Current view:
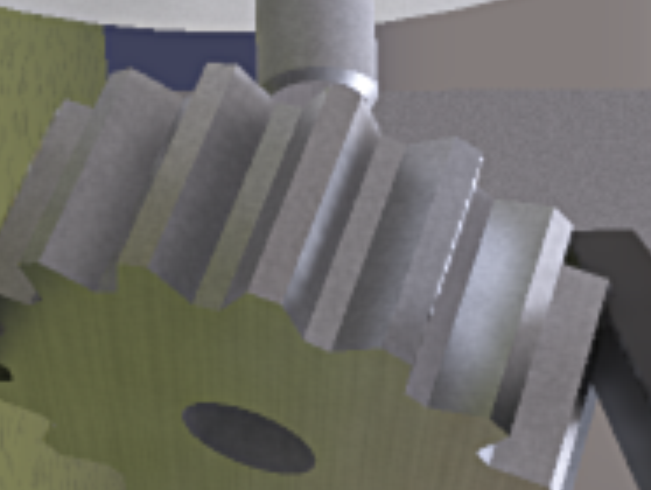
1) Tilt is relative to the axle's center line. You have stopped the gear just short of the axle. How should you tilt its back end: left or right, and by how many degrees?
Right, 20°
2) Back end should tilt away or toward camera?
away
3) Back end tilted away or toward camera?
toward
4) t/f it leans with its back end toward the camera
true
